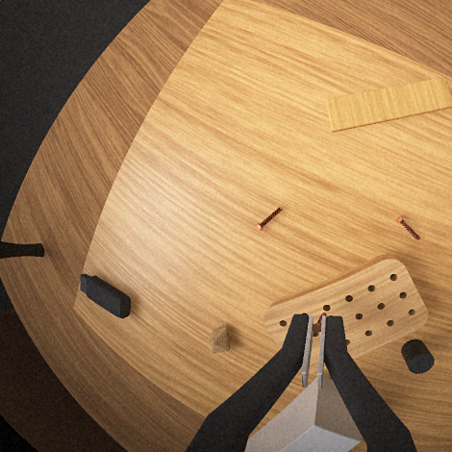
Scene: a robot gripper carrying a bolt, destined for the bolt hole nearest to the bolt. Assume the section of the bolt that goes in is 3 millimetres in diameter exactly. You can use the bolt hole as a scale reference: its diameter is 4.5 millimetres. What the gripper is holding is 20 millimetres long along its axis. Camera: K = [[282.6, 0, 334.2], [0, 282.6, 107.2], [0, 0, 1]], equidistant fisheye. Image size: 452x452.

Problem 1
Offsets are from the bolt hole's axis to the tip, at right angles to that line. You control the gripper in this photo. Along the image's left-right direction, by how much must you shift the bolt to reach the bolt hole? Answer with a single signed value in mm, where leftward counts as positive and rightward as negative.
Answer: -1 mm
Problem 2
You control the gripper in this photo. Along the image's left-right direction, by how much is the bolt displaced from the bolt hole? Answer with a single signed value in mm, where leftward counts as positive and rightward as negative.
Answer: +1 mm
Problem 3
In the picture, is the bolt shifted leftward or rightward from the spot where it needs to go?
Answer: It's shifted leftward.
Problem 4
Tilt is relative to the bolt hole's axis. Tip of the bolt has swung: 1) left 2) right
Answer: 2
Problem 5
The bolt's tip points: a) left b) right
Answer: b
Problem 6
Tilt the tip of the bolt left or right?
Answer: Left
